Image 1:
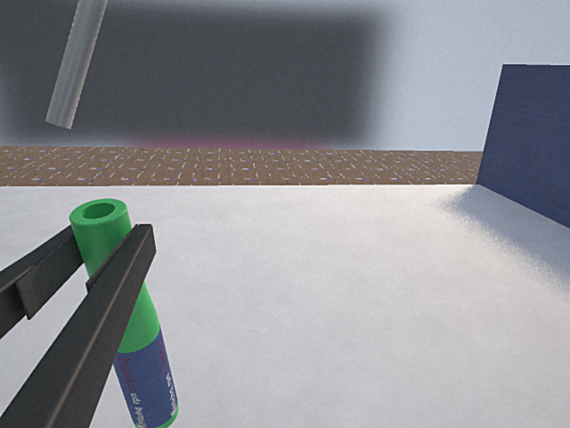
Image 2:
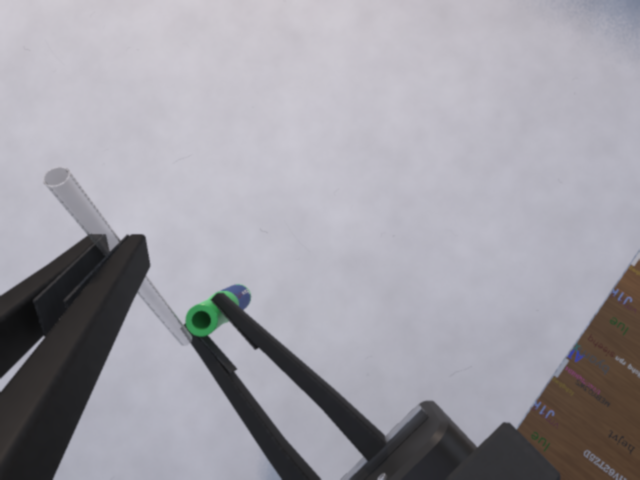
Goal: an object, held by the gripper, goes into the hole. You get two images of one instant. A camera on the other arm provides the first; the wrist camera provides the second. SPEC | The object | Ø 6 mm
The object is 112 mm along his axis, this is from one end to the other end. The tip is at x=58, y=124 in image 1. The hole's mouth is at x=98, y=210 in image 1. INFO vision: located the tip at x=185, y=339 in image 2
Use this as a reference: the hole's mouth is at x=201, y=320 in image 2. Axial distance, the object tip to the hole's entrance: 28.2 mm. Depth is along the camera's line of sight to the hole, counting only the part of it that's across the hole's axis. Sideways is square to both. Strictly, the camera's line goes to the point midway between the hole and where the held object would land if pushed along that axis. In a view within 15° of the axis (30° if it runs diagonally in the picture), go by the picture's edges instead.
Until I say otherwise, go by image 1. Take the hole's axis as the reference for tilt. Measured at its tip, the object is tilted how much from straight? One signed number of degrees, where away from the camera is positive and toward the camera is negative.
-10°
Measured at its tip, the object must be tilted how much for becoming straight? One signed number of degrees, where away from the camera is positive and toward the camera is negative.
+10°
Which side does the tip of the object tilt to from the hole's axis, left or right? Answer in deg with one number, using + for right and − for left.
-29
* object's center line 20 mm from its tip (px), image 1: x=79, y=51
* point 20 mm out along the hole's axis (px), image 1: x=80, y=149
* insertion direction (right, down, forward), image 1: [0.00, 0.86, 0.51]
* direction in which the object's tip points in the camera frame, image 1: [-0.35, 0.93, 0.13]
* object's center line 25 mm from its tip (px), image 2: x=168, y=318
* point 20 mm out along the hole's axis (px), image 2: x=190, y=327
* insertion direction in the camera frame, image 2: [-0.01, 0.01, 1.00]
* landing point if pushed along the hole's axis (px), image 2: x=201, y=327
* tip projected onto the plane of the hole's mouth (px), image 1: x=86, y=215
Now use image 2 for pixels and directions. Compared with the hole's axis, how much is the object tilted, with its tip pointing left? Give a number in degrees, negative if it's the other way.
0
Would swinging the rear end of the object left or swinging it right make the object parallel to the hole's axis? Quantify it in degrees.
0°
